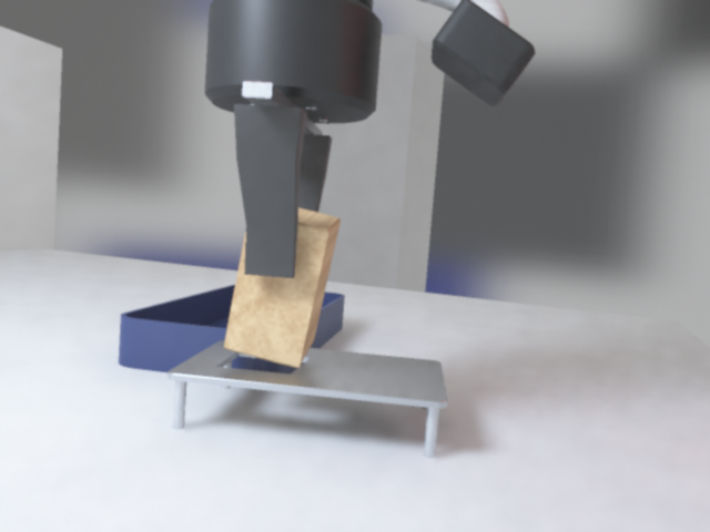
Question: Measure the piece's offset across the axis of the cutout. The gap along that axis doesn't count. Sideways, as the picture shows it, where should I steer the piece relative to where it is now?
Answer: Further left
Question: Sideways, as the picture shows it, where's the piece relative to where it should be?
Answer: Too far right
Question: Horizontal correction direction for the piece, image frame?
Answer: left
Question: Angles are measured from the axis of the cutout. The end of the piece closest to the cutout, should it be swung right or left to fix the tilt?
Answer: It should be swung right.
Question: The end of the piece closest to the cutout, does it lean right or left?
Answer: It leans left.
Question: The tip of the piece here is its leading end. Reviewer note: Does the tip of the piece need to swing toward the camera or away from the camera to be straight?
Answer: The tip needs to swing 11° toward the camera.
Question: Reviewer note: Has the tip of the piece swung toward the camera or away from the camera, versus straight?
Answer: The tip has swung 11° away from the camera.
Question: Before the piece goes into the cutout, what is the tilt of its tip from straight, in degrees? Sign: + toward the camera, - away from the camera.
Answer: -11°
